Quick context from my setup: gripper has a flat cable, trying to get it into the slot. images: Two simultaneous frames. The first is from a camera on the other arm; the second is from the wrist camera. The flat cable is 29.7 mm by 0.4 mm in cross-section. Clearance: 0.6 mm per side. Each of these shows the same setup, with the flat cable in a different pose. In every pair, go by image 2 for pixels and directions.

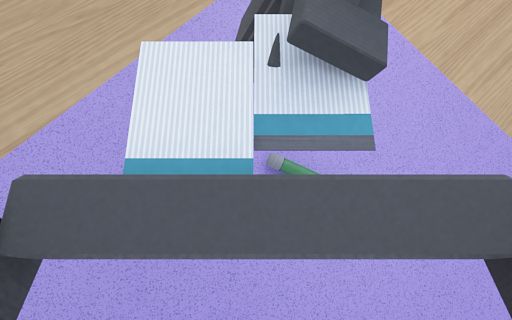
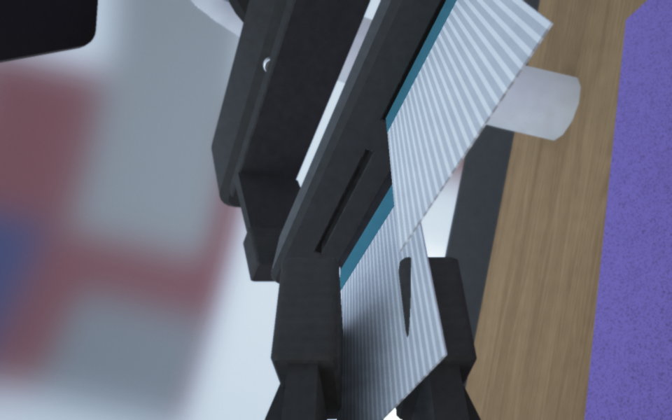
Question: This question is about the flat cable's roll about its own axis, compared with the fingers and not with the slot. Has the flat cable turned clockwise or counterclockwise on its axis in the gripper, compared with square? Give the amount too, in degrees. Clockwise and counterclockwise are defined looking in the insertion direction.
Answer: 25 degrees clockwise
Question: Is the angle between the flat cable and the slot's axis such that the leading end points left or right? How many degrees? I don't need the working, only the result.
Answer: 1 degree left
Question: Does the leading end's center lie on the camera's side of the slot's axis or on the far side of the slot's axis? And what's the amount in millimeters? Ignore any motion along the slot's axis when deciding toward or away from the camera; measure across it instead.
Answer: 7 mm to the camera's side
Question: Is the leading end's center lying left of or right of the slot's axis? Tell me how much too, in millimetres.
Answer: 6 mm right
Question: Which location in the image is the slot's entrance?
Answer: [341, 206]
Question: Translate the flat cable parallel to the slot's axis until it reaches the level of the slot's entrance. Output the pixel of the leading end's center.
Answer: [370, 182]
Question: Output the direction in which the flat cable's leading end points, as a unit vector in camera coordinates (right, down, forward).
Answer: [0.03, -0.61, 0.79]

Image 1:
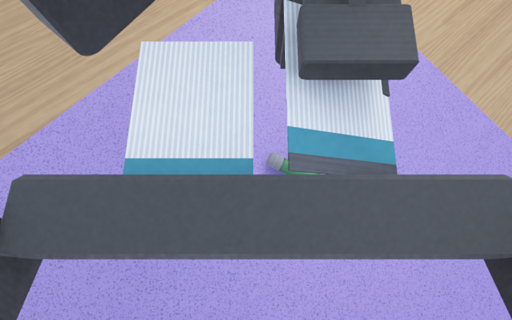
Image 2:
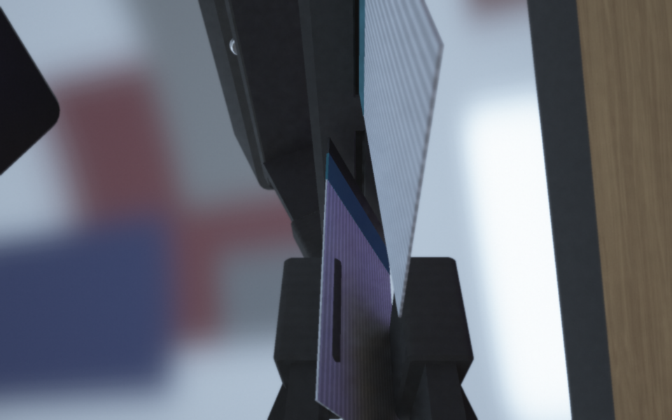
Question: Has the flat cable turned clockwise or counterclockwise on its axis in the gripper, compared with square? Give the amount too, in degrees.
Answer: 22 degrees counterclockwise
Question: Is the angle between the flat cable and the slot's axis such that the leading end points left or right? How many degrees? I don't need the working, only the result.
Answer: 5 degrees right
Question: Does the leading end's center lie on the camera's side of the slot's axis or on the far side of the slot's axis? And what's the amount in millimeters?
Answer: 2 mm to the camera's side
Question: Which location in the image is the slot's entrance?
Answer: [360, 192]
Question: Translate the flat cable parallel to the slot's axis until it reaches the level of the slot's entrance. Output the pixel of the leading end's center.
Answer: [359, 185]
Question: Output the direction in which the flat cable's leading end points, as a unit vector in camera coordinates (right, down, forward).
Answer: [0.02, -0.76, 0.65]

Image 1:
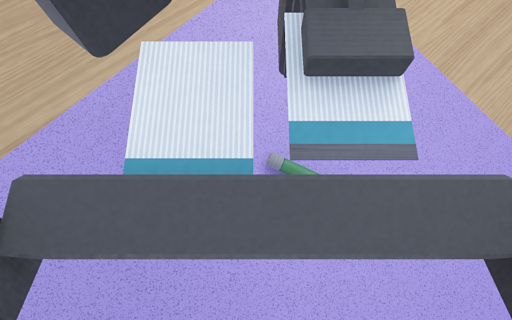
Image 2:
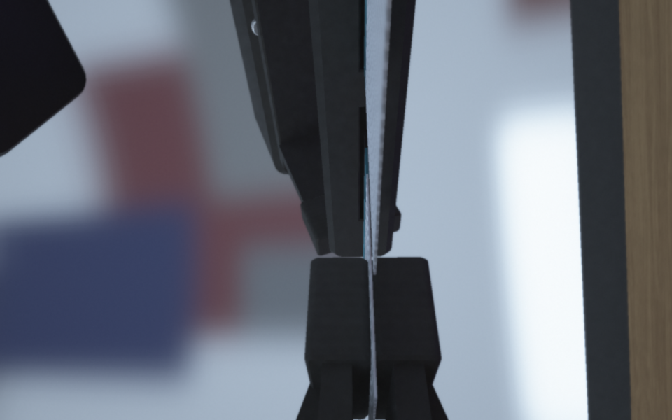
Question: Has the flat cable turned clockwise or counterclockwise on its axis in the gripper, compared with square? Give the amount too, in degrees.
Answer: 0 degrees
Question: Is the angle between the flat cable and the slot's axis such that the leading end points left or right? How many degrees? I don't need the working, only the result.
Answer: 0 degrees
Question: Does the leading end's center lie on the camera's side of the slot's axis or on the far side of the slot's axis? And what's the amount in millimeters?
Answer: 0 mm
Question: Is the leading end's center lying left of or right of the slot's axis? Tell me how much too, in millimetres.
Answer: 0 mm
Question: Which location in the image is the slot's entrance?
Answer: [364, 171]
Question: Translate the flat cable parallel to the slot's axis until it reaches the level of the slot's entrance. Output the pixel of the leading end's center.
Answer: [364, 171]
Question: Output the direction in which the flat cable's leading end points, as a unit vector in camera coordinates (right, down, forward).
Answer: [0.02, -0.76, 0.65]

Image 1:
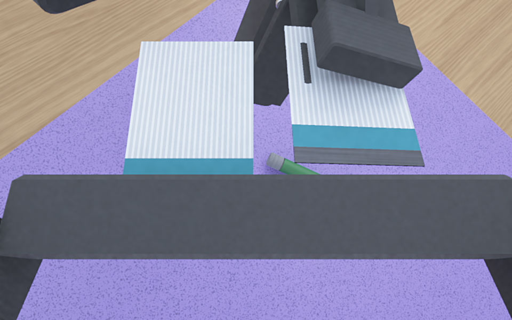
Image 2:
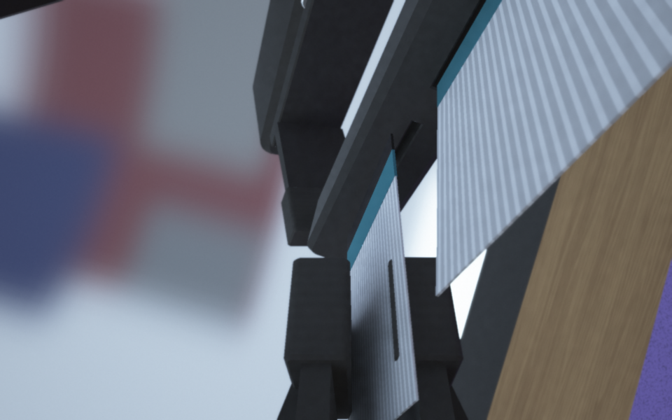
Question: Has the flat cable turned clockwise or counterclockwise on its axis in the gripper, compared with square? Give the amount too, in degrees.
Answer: 15 degrees clockwise
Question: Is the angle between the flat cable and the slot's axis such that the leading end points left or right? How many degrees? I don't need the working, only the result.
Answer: 8 degrees left
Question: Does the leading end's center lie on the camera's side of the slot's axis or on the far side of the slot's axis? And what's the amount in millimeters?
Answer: 0 mm
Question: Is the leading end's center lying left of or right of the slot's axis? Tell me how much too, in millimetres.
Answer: 3 mm left
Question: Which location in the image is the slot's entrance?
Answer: [382, 182]
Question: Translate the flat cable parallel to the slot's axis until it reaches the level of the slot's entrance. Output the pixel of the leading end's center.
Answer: [369, 179]
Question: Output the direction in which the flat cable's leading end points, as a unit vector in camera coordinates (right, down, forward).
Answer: [0.02, -0.76, 0.65]

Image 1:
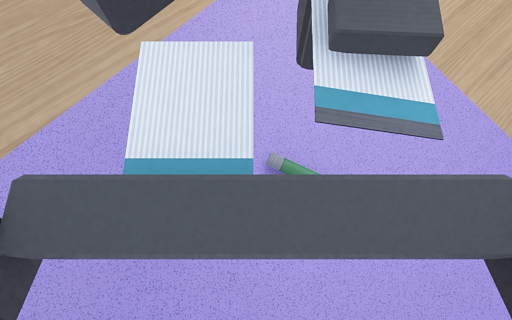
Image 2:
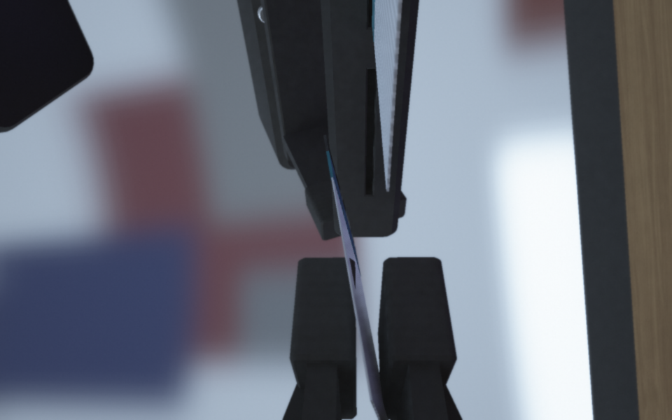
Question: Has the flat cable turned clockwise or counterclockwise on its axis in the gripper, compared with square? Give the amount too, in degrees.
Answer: 8 degrees counterclockwise
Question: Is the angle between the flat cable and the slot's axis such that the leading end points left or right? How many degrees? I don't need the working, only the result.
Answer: 8 degrees left
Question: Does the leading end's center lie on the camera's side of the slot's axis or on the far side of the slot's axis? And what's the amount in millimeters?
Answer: 5 mm to the far side
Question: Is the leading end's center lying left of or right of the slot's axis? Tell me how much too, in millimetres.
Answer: 6 mm left
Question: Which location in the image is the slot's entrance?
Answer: [370, 140]
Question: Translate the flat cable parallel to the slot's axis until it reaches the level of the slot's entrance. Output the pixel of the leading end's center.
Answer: [341, 158]
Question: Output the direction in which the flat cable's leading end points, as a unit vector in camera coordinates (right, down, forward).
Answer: [-0.13, -0.75, 0.65]
